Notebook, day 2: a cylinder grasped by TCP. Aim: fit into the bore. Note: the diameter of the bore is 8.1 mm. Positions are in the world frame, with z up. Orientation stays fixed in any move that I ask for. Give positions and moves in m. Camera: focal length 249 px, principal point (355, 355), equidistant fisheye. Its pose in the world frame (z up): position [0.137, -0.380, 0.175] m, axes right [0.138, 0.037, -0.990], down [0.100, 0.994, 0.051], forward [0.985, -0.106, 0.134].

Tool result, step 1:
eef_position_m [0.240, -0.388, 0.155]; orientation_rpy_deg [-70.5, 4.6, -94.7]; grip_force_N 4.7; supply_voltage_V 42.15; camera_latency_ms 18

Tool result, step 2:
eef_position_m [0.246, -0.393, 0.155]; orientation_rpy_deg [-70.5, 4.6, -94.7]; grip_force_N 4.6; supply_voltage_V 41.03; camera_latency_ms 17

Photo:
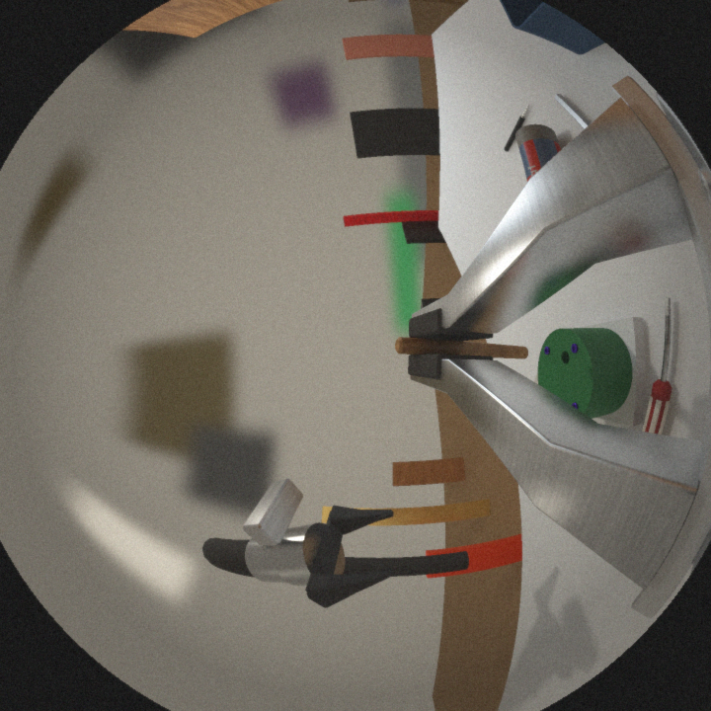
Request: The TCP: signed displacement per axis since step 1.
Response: [0.006, -0.005, 0.000]

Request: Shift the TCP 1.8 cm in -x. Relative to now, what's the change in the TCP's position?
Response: [-0.018, 0.000, 0.000]
